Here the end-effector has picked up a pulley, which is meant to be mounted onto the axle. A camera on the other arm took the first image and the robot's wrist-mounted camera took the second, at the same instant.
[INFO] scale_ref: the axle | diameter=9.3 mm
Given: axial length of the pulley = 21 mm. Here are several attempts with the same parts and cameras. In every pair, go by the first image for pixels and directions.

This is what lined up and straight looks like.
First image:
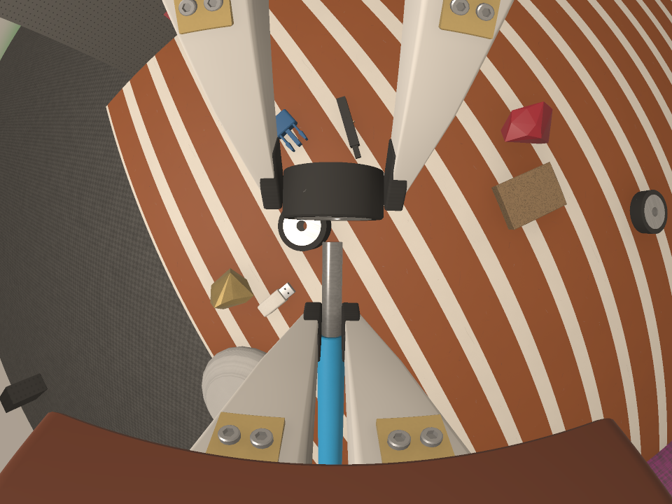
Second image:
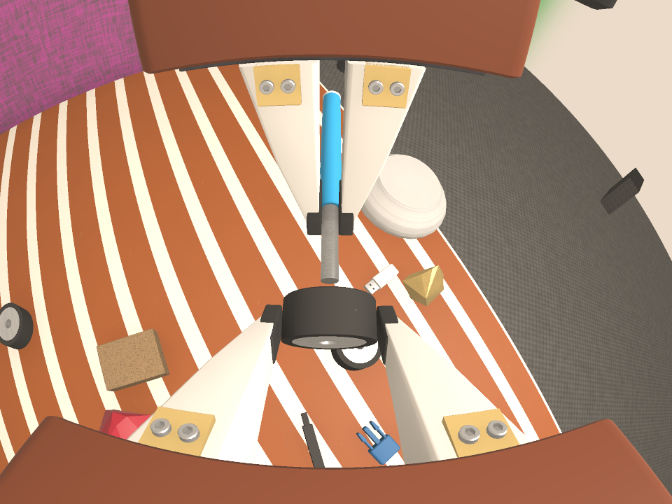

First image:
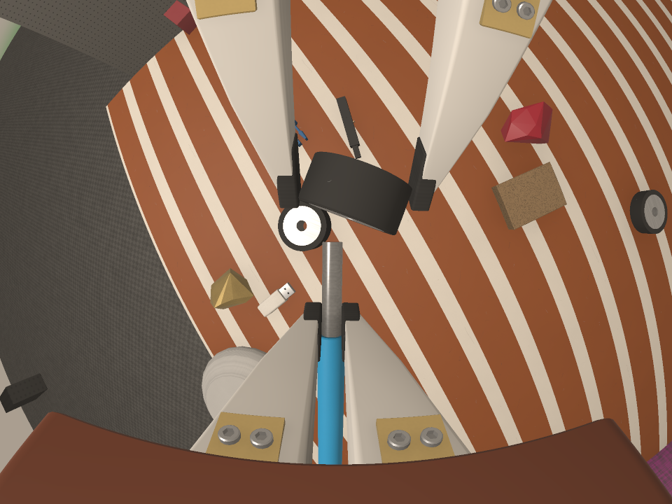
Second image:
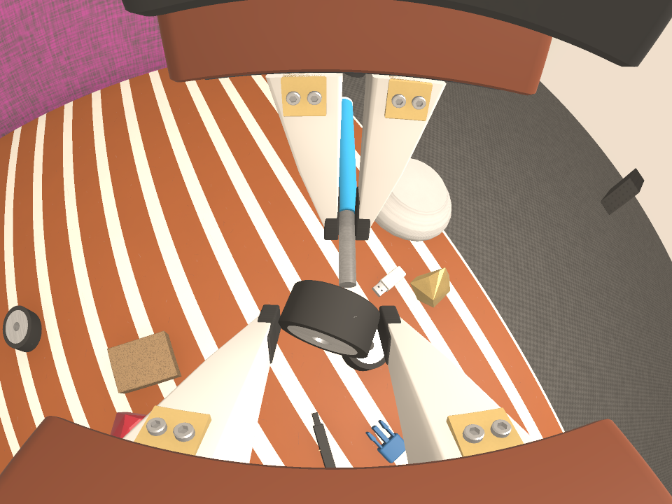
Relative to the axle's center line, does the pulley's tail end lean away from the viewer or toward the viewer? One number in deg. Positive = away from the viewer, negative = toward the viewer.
-2
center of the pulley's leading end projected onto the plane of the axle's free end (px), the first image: (345, 242)
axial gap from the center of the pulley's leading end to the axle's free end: 11 mm
